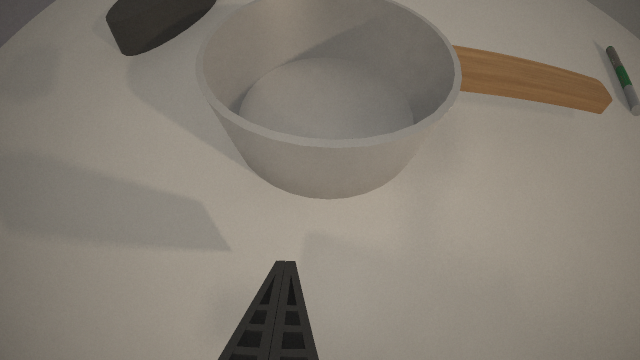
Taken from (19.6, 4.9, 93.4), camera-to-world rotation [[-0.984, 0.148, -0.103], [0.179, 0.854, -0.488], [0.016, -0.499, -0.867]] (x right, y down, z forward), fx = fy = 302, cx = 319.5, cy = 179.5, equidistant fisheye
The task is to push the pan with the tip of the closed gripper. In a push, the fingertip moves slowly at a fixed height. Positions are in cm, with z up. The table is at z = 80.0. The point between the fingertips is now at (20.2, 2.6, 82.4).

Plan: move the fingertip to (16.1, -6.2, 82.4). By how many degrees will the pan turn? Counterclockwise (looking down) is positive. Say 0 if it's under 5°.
0

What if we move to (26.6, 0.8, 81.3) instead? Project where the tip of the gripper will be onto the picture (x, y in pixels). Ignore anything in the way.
(146, 257)

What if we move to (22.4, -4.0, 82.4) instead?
(223, 141)

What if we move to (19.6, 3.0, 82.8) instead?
(302, 283)

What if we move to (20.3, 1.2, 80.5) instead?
(283, 255)

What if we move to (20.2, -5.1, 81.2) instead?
(269, 133)

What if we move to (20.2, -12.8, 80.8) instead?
(262, 54)
